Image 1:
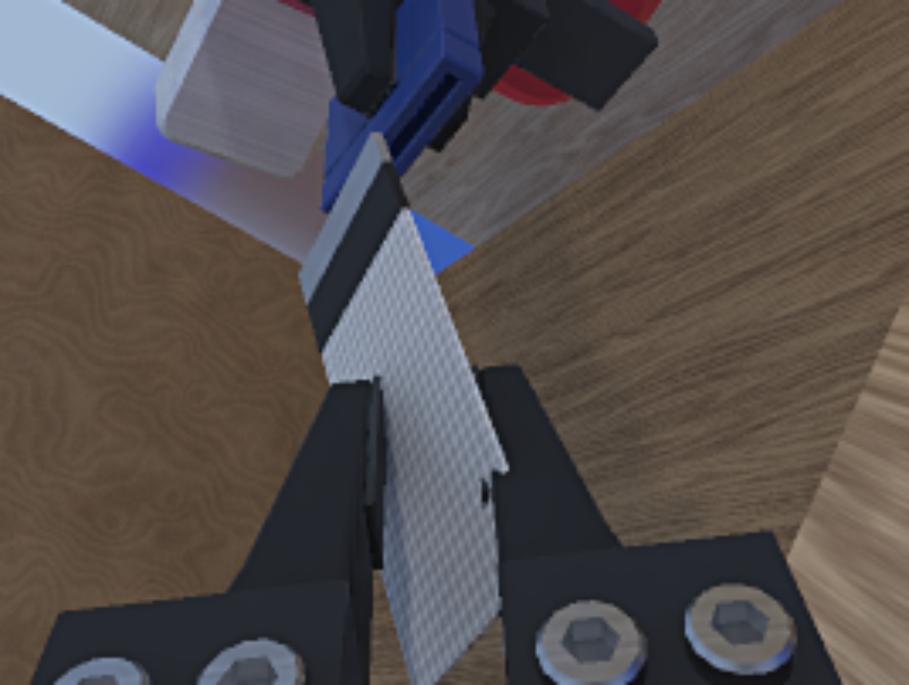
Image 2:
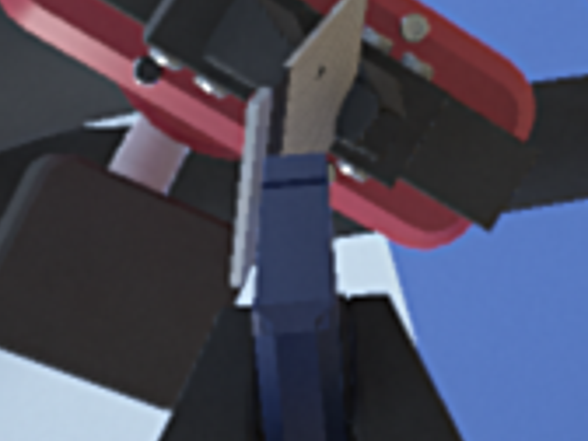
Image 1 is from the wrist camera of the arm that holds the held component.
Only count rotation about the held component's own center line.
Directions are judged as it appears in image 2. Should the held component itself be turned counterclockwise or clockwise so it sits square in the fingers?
clockwise

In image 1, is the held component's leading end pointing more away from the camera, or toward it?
away

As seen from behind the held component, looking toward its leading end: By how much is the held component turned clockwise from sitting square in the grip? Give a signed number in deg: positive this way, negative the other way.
28.8
